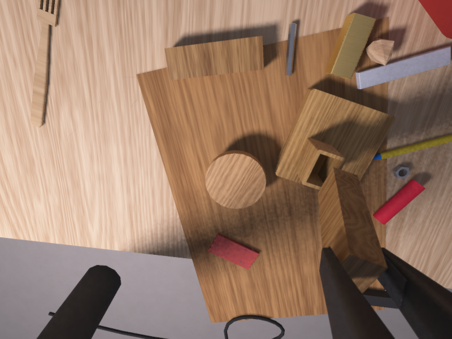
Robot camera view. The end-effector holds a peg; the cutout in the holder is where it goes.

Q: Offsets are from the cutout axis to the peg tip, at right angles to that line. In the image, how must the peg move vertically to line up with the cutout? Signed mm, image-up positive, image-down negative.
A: +4.0 mm
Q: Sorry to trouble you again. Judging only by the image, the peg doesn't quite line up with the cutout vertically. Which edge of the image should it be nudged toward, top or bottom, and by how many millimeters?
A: Top, 4.0 mm
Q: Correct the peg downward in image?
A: No
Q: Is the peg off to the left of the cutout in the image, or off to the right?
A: It's off to the right.
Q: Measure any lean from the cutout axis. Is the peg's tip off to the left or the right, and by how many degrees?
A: The right, 10°
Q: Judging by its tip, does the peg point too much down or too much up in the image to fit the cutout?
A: up
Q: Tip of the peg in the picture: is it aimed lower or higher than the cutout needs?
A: higher
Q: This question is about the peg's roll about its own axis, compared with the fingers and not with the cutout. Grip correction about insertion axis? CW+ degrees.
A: -15°
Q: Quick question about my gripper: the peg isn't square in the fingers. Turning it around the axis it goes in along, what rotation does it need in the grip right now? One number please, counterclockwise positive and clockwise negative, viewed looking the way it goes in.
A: 15°
